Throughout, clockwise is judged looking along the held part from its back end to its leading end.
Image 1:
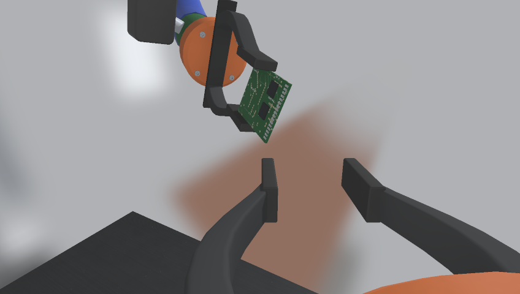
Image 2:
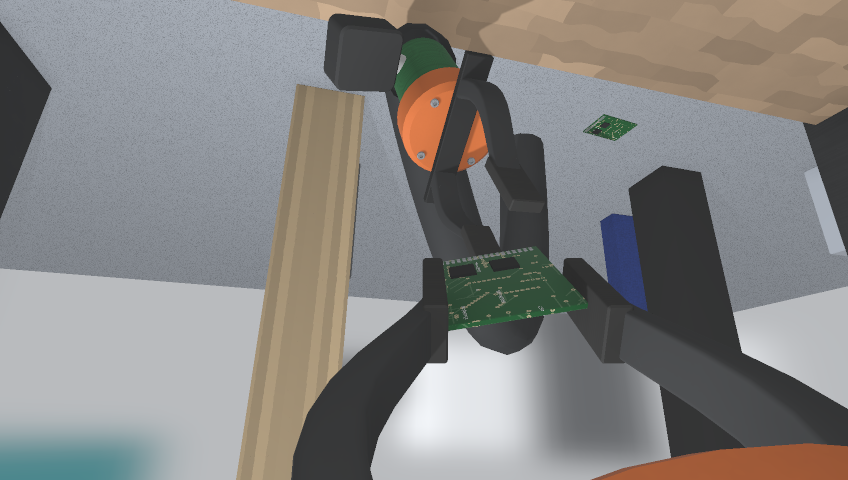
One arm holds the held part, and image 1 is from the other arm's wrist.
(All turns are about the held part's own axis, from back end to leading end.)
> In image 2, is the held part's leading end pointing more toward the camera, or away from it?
away

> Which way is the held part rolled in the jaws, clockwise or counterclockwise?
counterclockwise
